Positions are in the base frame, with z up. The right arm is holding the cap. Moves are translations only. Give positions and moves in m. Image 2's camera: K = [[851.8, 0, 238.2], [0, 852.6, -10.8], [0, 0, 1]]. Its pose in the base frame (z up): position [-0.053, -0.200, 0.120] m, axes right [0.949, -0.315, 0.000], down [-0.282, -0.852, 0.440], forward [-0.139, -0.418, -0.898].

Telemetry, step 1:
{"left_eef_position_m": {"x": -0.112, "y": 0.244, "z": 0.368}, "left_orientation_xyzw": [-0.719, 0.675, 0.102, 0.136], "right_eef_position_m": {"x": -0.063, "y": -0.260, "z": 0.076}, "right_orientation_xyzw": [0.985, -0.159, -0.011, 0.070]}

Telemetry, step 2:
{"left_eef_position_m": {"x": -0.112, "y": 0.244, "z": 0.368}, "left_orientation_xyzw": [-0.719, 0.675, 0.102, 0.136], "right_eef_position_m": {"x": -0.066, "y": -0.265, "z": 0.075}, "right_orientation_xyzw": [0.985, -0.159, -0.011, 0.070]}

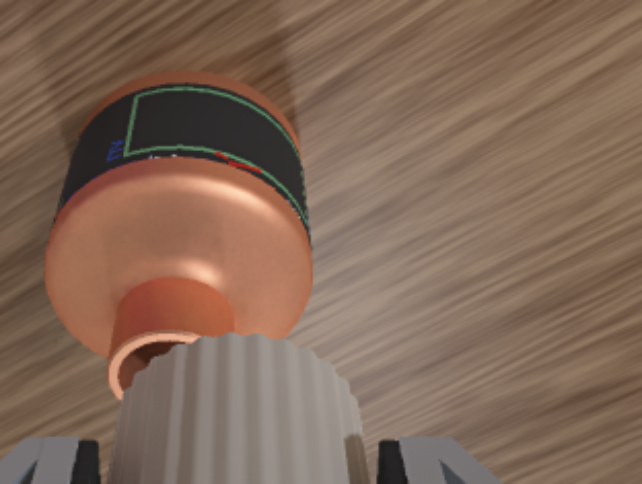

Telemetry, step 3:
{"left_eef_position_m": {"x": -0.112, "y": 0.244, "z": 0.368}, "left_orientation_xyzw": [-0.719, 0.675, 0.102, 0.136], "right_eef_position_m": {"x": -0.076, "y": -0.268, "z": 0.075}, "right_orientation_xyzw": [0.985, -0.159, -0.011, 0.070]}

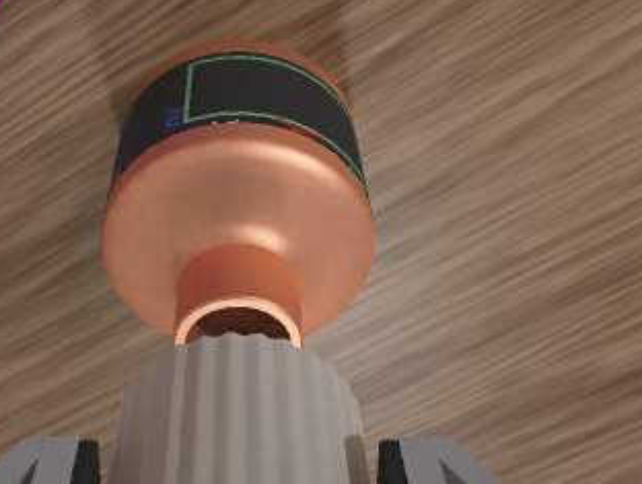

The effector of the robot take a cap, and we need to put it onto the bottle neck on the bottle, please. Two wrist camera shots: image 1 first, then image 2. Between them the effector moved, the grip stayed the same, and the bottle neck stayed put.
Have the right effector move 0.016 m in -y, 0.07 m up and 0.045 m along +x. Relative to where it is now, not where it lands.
{"x": 0.045, "y": -0.016, "z": 0.070}
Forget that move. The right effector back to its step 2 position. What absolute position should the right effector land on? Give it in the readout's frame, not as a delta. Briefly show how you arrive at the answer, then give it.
Now at {"x": -0.076, "y": -0.268, "z": 0.075}
Move by {"x": 0.010, "y": 0.003, "z": 0.000}
x: -0.076 + 0.010 = -0.066
y: -0.268 + 0.003 = -0.265
z: 0.075 + 0.000 = 0.075
So: {"x": -0.066, "y": -0.265, "z": 0.075}
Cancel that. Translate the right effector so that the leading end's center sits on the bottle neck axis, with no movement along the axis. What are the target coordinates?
{"x": -0.081, "y": -0.282, "z": 0.075}
